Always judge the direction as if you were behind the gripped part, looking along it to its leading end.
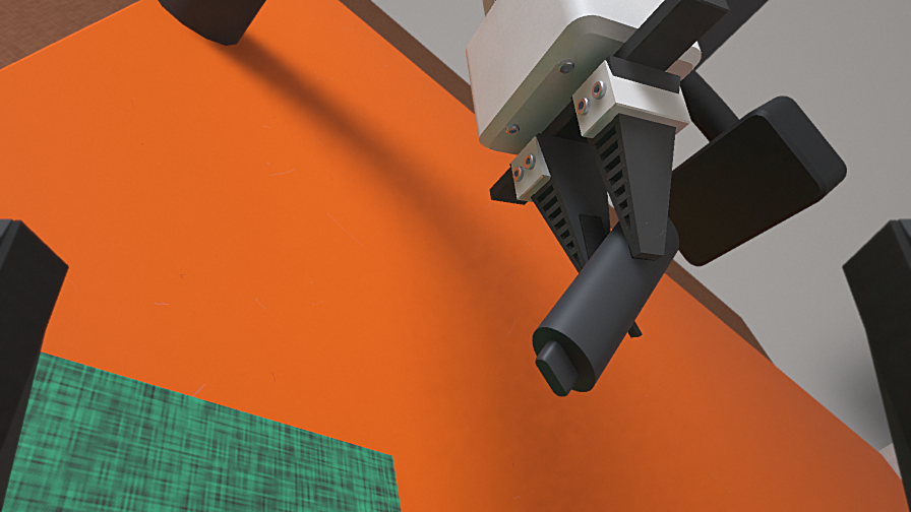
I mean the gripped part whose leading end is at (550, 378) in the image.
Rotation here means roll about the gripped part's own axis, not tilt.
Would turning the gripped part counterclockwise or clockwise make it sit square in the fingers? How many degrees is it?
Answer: clockwise, 20°
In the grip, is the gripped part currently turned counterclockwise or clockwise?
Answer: counterclockwise
